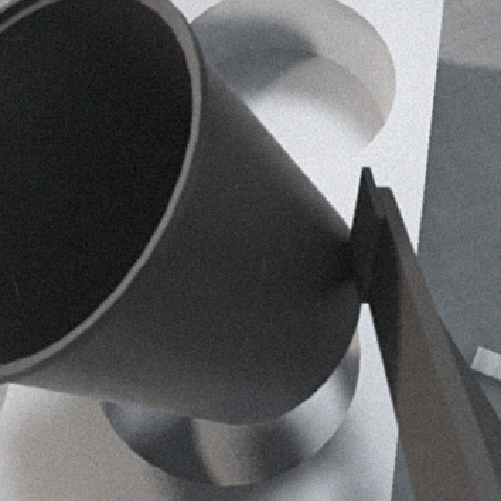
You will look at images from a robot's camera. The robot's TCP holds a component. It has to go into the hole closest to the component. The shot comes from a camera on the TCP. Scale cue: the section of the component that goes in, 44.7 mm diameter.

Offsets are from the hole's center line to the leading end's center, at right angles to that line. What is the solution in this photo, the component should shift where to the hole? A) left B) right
A
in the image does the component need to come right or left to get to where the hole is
left
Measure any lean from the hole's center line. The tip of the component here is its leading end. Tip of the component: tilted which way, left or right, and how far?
31° to the right
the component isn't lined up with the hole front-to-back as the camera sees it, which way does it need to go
back, away from the camera
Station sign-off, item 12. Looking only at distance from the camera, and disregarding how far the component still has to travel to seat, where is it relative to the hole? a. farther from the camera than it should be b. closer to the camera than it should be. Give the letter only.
b
